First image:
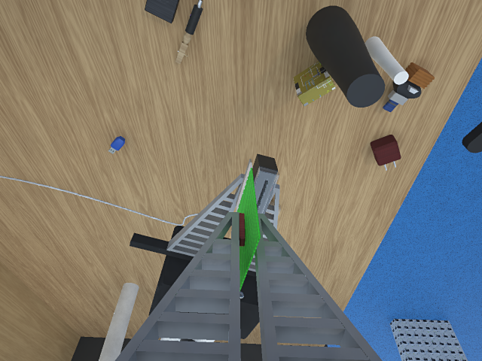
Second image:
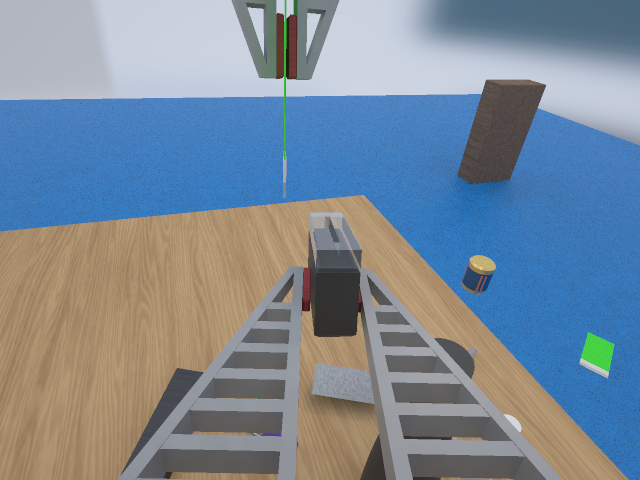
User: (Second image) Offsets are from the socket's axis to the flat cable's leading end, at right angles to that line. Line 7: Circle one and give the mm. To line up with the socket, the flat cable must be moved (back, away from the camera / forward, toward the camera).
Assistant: Forward, toward the camera, 12.3 mm

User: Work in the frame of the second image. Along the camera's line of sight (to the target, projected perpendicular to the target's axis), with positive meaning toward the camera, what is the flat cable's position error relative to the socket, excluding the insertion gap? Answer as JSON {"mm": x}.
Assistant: {"mm": -12.3}

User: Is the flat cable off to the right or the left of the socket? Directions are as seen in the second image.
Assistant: It's off to the left.
